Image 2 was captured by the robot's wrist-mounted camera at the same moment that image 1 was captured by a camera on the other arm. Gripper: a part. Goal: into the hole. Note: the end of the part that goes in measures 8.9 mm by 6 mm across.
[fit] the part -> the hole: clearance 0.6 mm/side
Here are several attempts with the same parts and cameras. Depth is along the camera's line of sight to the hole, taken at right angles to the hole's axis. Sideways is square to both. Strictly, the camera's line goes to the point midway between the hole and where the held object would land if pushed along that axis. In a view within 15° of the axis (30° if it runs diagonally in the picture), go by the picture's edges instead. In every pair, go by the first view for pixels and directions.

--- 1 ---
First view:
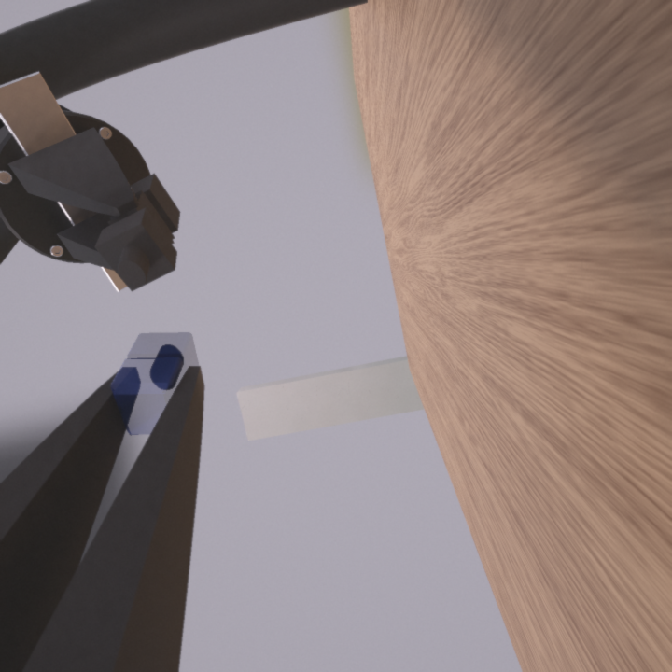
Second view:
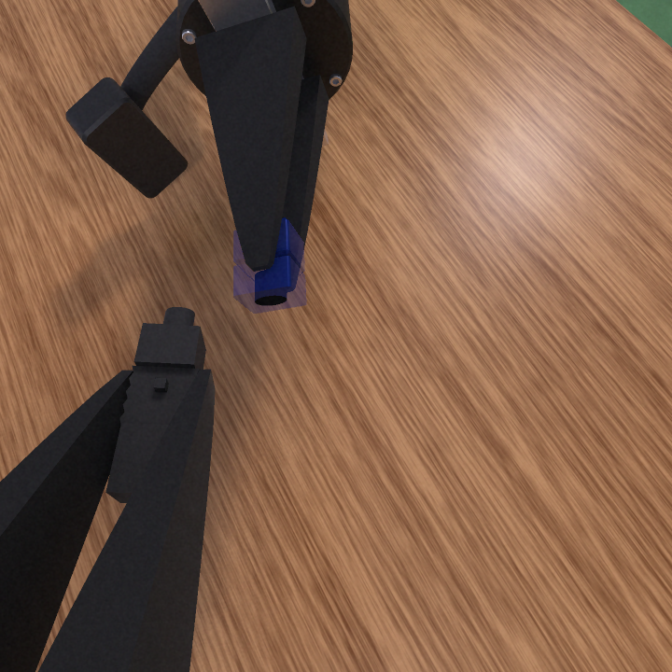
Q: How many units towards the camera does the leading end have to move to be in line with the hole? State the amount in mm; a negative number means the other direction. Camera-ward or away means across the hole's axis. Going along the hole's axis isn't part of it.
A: -20.2
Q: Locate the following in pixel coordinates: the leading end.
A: [132, 273]
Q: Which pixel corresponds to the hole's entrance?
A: [171, 357]
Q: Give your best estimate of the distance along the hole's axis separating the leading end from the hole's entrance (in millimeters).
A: 0.8

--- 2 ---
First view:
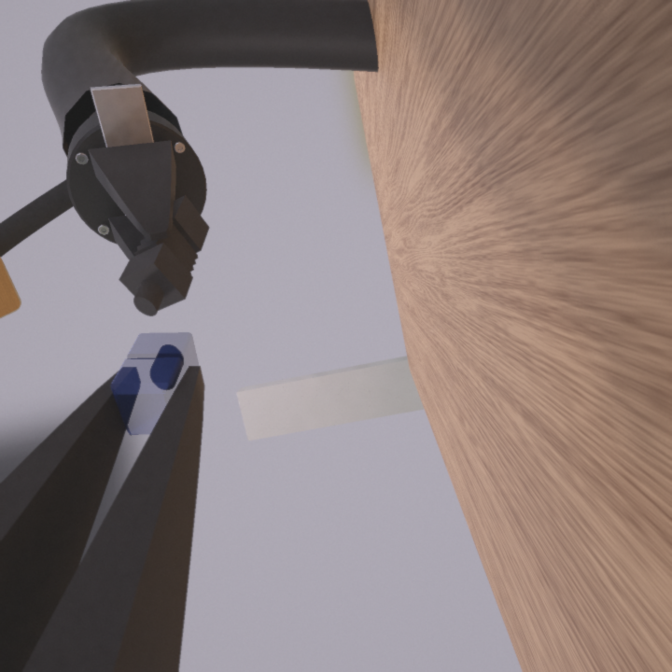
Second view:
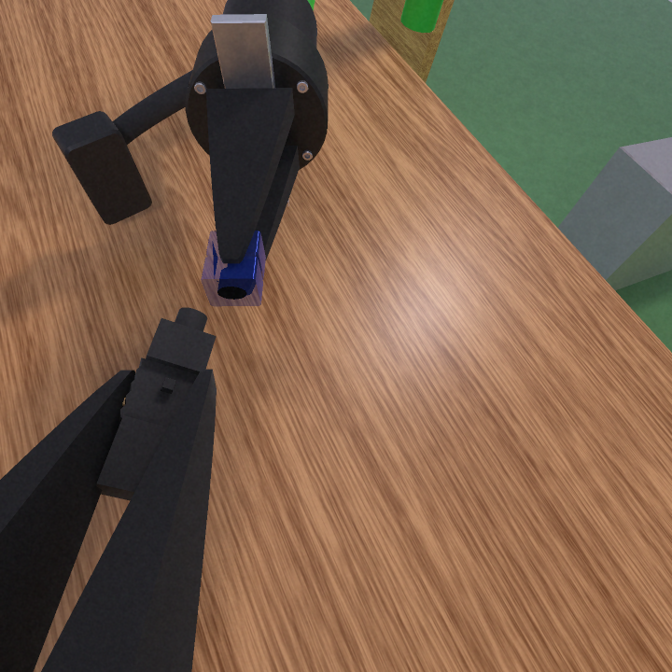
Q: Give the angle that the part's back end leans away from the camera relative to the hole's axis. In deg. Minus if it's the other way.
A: -7
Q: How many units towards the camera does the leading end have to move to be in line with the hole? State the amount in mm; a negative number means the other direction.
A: -0.6
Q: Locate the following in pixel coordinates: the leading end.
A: [145, 306]
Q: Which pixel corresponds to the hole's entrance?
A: [171, 357]
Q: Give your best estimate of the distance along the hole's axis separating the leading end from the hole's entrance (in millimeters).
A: 16.5

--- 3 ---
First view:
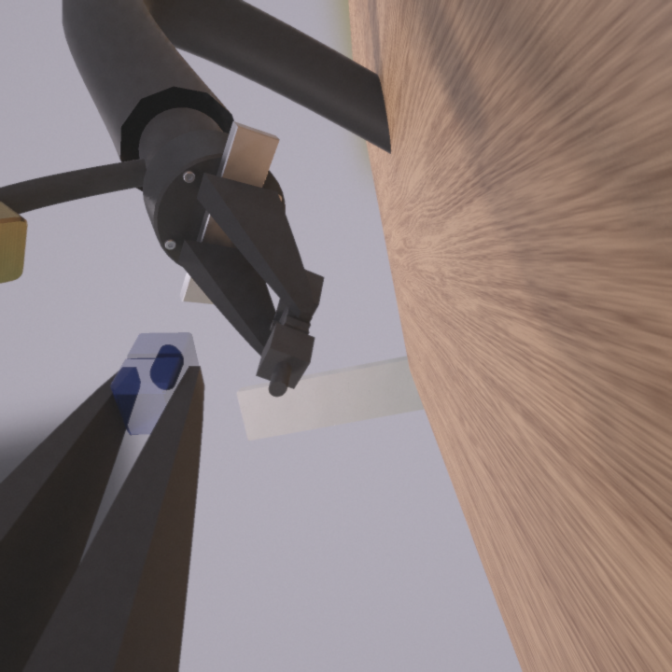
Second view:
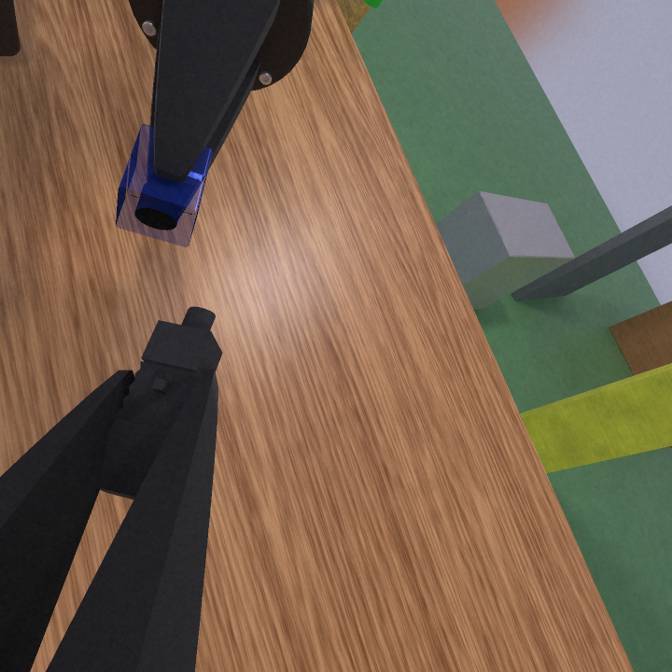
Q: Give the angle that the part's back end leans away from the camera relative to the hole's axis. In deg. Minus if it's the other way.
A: -11
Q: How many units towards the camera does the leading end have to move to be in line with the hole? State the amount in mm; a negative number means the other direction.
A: 7.1
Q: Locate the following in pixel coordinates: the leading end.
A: [277, 389]
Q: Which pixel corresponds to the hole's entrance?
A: [171, 357]
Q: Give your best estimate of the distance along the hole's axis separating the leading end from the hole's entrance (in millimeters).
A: 5.4

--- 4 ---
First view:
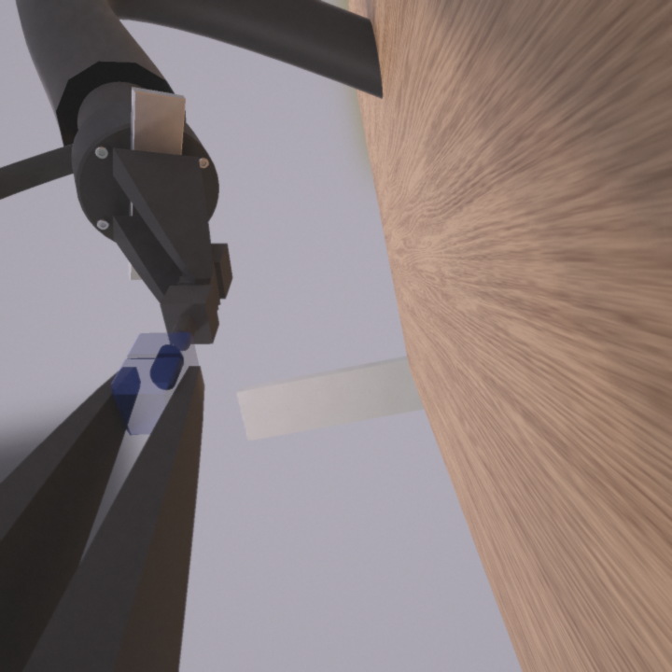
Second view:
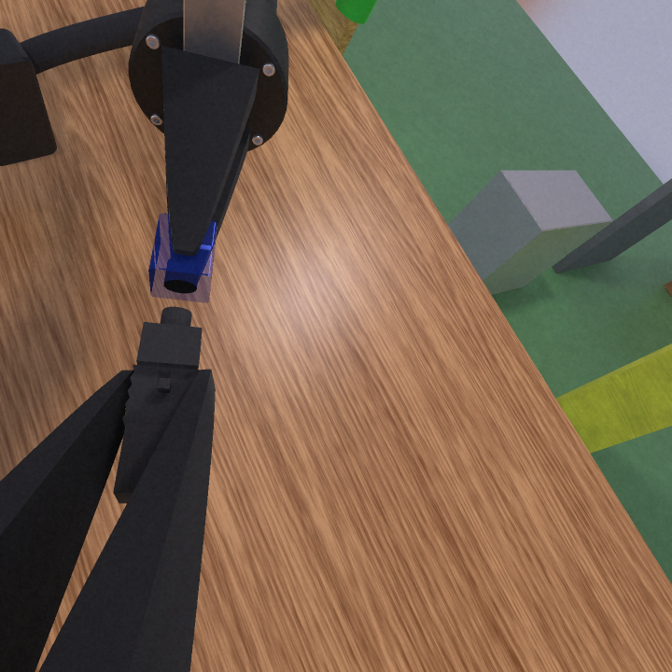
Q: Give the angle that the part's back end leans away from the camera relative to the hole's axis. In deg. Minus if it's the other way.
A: 0
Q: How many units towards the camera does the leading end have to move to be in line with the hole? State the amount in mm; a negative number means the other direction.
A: 0.0
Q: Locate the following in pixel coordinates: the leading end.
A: [180, 340]
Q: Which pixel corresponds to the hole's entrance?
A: [171, 357]
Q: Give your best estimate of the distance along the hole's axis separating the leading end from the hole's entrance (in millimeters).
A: 9.2

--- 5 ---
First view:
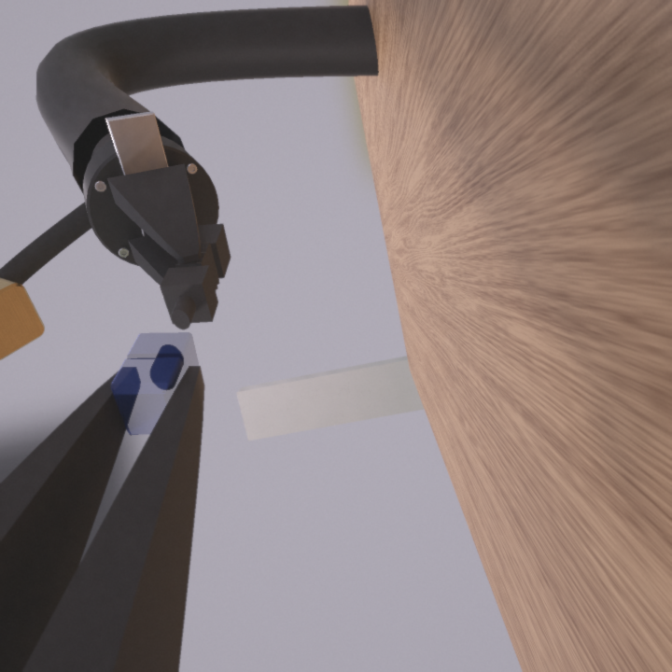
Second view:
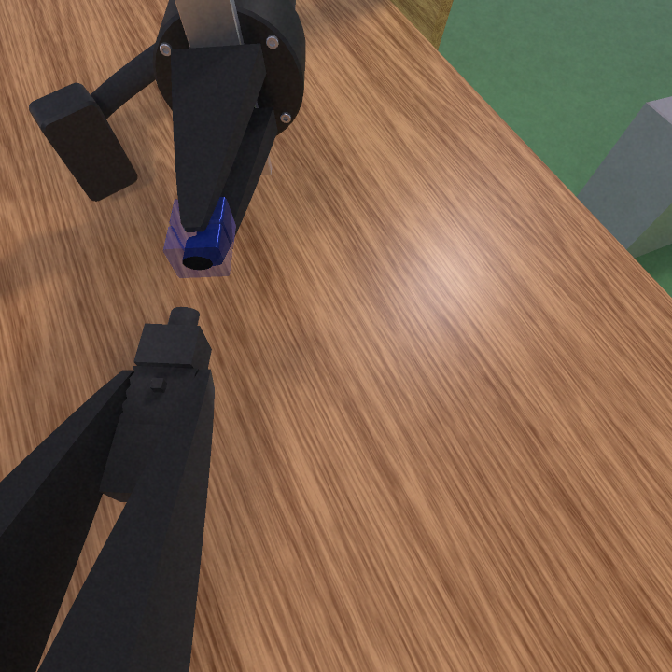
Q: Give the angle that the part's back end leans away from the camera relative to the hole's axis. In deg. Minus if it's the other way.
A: -3
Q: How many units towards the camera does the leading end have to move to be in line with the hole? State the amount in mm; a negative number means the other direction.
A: 1.2
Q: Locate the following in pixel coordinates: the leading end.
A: [180, 319]
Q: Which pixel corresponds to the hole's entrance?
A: [171, 357]
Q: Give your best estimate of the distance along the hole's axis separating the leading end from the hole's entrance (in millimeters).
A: 20.8

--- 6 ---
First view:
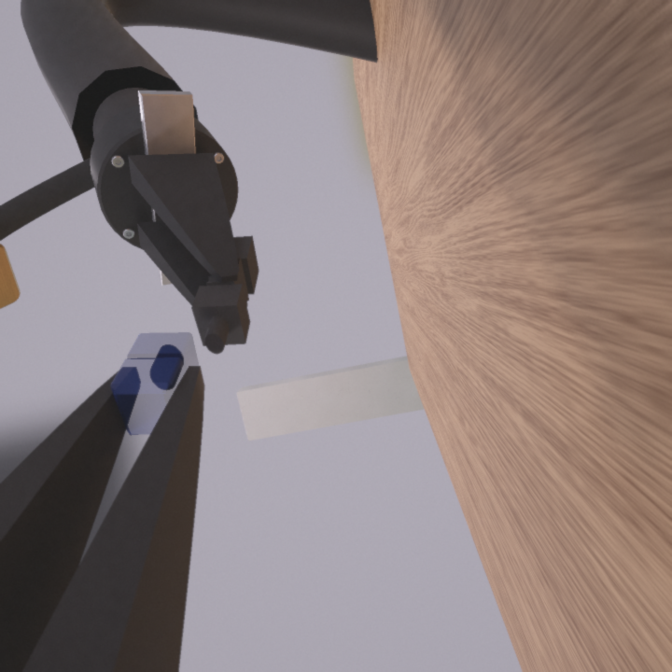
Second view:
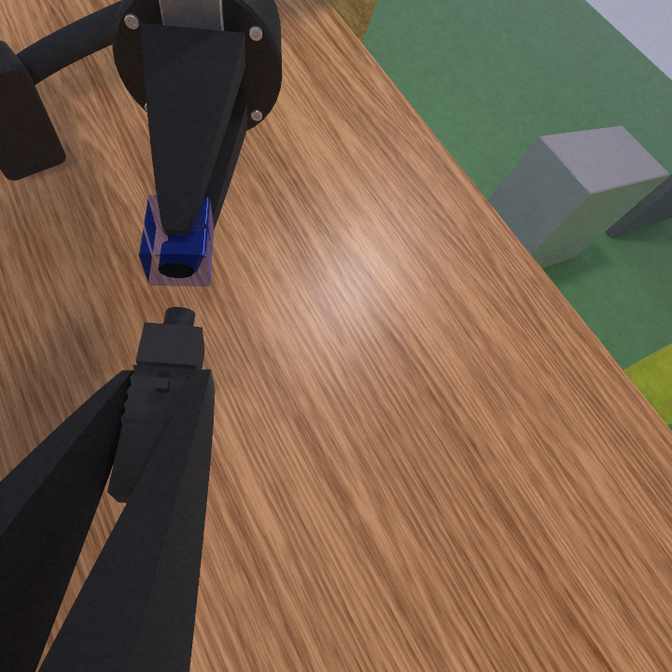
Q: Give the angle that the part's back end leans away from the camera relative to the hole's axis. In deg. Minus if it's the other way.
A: -3
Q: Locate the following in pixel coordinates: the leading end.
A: [214, 343]
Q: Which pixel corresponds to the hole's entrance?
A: [171, 357]
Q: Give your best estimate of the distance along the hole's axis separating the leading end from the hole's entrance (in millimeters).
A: 7.1
